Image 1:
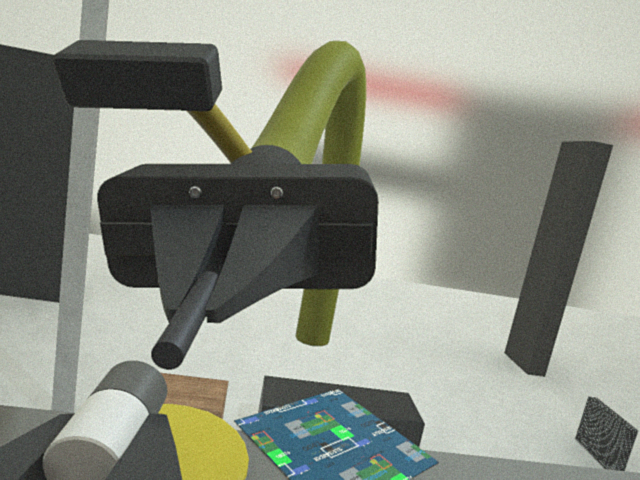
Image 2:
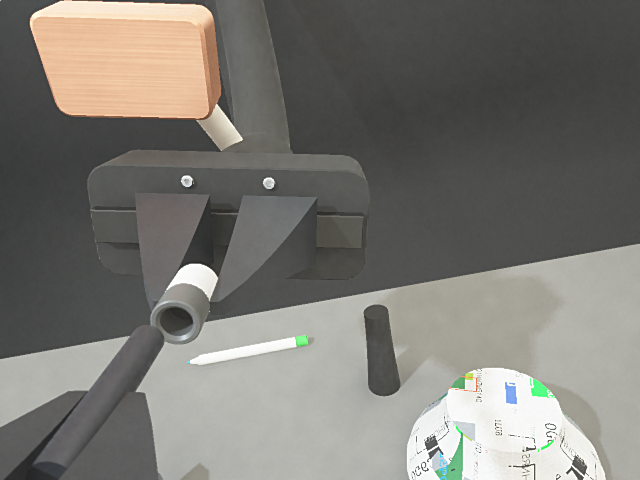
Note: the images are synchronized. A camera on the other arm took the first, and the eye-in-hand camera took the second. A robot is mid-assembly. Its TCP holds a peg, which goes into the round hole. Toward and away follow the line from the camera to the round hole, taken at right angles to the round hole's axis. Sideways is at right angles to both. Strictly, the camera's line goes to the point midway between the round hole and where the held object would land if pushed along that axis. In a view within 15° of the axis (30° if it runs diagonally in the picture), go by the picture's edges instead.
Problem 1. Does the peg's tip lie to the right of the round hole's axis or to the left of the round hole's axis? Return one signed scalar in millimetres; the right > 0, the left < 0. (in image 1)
+2.0
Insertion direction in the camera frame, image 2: [-0.01, -0.36, 0.93]
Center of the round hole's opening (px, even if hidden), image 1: (136, 386)
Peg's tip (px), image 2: (148, 339)
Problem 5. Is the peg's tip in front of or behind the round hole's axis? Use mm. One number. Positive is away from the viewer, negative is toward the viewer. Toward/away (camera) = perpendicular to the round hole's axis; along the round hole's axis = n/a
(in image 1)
-3.3
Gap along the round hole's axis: 9.9 mm
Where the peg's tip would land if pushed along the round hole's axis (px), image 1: (152, 380)
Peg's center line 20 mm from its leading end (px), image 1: (190, 315)
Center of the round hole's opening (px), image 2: (175, 323)
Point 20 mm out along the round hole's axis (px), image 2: (149, 370)
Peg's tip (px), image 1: (167, 356)
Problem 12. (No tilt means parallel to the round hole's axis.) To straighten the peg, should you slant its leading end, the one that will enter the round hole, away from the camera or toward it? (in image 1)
toward
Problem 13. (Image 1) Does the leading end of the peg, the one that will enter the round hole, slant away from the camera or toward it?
away
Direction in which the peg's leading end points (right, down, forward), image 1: [-0.02, 0.33, -0.95]
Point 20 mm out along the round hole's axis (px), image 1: (166, 341)
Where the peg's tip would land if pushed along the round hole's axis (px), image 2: (161, 317)
